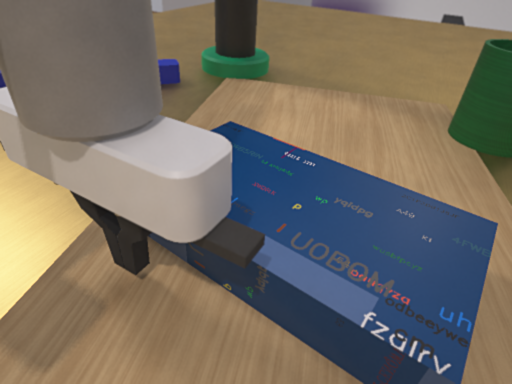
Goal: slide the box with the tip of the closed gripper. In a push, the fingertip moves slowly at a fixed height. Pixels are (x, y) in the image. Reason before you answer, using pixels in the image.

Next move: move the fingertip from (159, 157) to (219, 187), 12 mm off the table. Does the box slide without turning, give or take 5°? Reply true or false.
Center of mass: (294, 221)
The line of the push goes through the center of mass.
That leaves almost no lever to turn it.
Answer: true
